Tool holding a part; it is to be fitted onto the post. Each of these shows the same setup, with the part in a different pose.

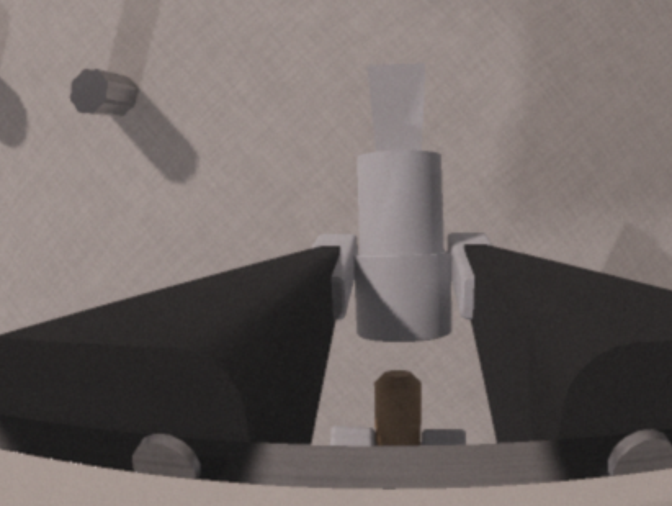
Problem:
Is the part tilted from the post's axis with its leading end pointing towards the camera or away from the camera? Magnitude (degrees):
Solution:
0.0 deg
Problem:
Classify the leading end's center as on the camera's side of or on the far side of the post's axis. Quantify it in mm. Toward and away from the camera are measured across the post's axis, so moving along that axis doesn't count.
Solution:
2.5 mm to the far side

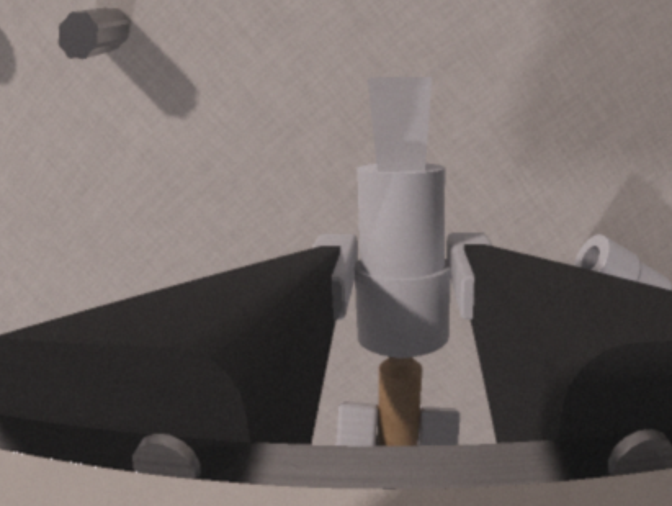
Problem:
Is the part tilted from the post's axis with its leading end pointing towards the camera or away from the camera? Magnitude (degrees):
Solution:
1.8 deg towards
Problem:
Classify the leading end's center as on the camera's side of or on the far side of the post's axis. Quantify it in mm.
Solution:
0.2 mm to the camera's side

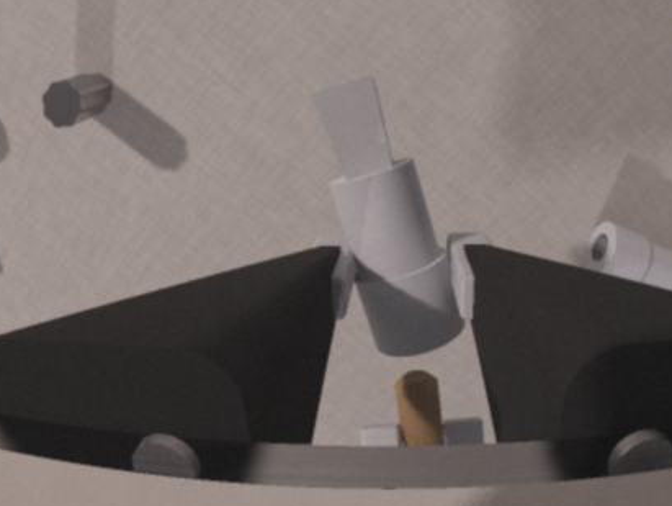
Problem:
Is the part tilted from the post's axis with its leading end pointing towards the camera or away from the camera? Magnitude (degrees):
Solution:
0.8 deg towards
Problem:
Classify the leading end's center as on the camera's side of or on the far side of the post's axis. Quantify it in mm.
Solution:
1.2 mm to the far side

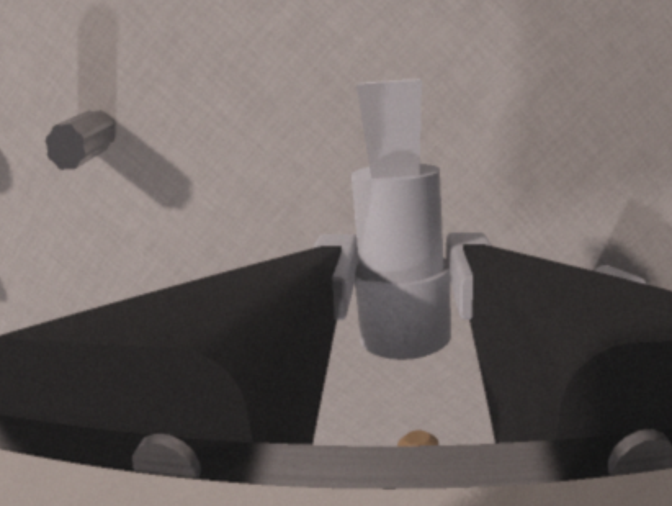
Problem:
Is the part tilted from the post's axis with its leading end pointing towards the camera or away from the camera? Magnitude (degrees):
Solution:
3.0 deg away
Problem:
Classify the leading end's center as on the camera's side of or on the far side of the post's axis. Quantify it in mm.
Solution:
3.9 mm to the far side

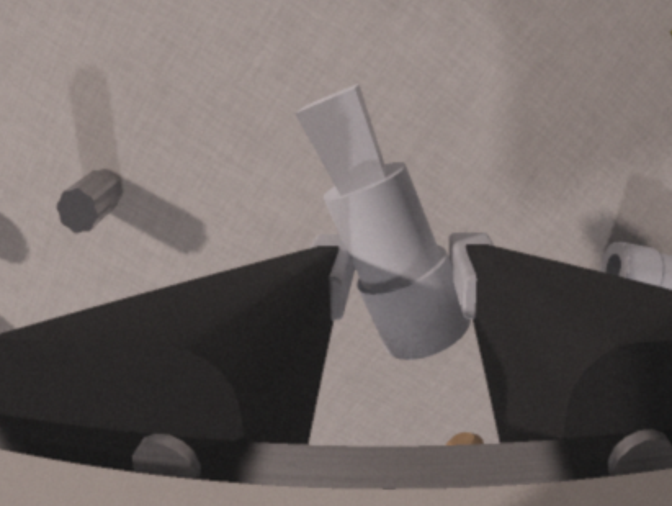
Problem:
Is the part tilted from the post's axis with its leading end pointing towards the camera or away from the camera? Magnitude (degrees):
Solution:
4.0 deg away
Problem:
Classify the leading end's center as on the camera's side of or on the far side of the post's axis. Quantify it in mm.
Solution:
1.1 mm to the far side

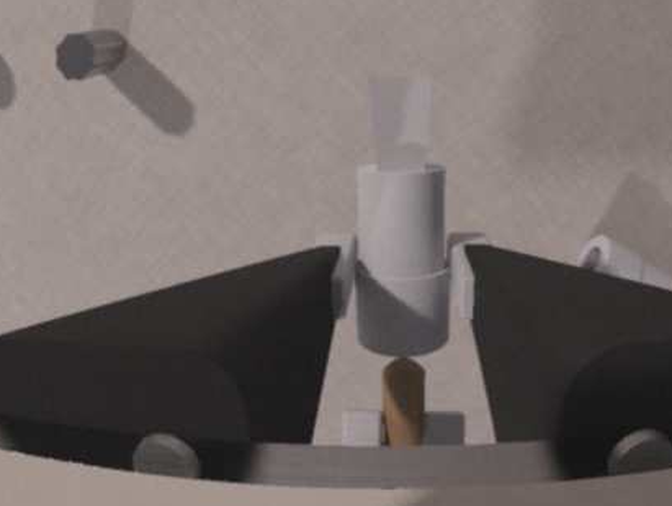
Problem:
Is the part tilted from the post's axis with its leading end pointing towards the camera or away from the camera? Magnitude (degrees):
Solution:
0.0 deg
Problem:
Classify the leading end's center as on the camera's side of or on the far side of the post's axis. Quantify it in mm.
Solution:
0.0 mm
